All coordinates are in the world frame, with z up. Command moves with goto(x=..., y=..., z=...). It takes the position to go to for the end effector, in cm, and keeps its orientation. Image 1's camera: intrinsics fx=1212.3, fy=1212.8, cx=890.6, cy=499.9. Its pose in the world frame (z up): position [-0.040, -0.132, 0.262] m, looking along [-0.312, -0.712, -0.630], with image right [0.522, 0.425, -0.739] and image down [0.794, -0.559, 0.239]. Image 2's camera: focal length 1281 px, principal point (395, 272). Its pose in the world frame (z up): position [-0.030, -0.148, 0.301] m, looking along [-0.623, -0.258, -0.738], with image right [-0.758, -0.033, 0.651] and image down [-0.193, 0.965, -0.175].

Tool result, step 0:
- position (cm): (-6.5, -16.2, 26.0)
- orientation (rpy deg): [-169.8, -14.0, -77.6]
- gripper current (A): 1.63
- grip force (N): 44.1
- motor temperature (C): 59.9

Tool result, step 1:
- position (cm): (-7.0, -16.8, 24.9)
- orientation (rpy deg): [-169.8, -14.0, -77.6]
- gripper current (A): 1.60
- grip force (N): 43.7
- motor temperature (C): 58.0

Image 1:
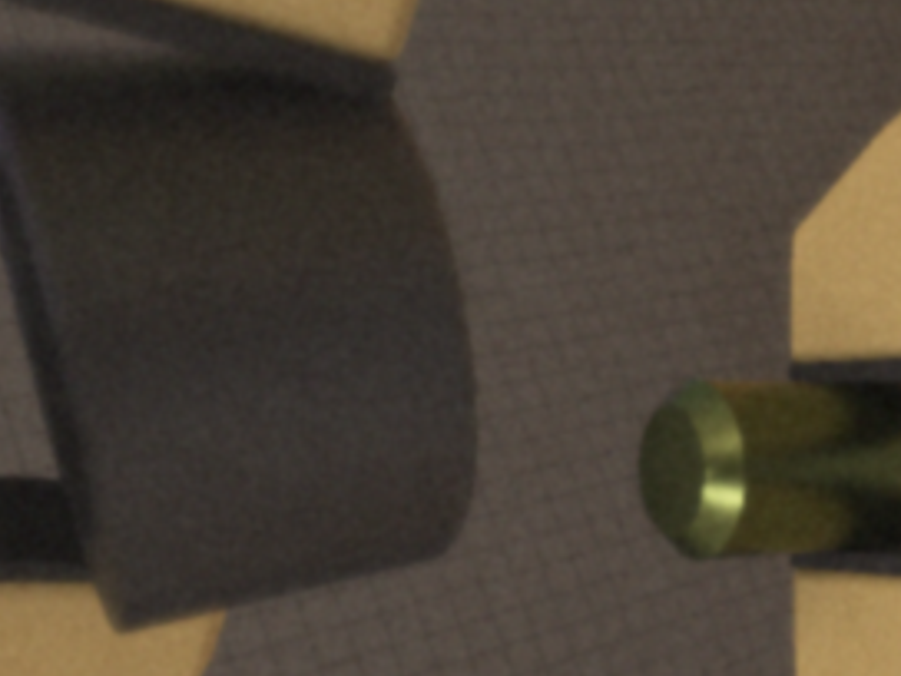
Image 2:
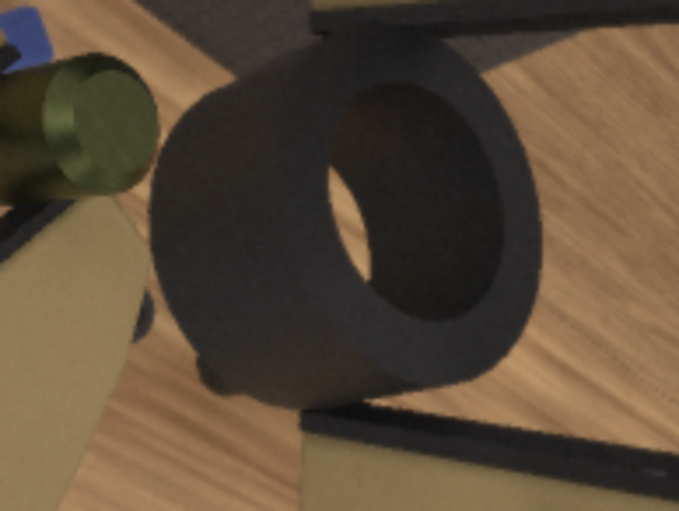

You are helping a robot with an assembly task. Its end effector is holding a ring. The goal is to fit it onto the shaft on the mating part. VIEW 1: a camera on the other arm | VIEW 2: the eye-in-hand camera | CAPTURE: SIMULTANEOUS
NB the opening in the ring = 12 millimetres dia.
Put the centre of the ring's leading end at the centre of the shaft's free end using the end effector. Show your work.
Now at (-7.0, -16.8, 24.9)
Move by (0.4, -1.0, -1.4)
x: -7.0 + 0.4 = -6.6
y: -16.8 - 1.0 = -17.8
z: 24.9 - 1.4 = 23.5
Answer: goto(x=-6.6, y=-17.8, z=23.5)
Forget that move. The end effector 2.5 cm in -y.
goto(x=-7.0, y=-19.3, z=24.9)
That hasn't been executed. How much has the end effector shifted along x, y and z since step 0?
(-0.5, -0.6, -1.1)
